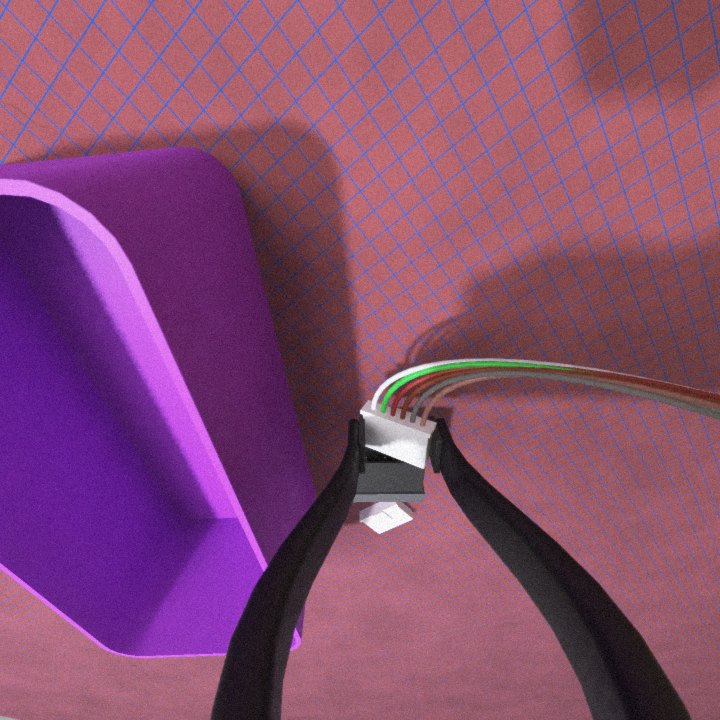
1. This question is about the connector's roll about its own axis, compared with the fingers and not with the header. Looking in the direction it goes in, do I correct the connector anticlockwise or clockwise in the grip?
anticlockwise
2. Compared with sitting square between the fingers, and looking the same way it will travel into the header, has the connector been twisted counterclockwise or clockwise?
clockwise
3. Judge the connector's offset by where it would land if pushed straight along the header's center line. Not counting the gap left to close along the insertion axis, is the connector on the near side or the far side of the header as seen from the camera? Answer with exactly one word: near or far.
near
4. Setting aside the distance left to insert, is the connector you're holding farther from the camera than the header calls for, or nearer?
Nearer
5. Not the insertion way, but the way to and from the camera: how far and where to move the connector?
3.7 mm farther from the camera
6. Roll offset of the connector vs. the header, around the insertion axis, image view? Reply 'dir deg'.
cw 28
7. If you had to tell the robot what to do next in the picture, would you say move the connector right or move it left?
I'd say move it left.
